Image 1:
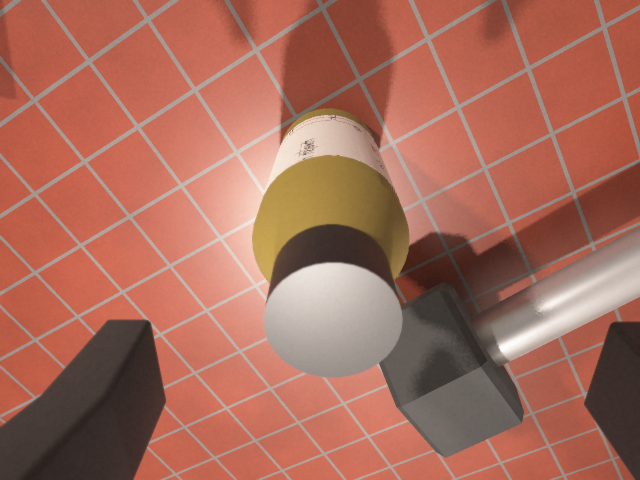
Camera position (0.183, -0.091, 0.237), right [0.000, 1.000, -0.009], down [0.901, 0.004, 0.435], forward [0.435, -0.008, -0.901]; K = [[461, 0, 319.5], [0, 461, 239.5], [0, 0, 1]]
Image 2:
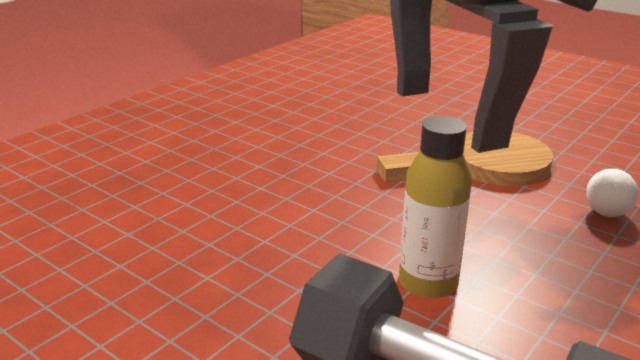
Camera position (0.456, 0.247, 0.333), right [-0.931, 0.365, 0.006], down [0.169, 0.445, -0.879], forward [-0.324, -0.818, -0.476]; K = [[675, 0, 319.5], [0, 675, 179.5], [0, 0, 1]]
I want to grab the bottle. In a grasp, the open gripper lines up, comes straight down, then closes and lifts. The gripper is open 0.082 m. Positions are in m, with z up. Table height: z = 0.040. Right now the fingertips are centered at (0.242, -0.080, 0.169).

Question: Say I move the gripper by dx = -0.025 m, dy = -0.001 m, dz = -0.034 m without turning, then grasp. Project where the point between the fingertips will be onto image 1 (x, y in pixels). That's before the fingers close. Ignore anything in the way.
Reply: (361, 181)

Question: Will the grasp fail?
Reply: Yes

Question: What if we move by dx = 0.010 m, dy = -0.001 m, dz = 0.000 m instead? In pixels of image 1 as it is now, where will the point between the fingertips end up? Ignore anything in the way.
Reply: (370, 403)

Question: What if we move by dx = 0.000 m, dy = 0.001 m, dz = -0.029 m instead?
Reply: (369, 284)
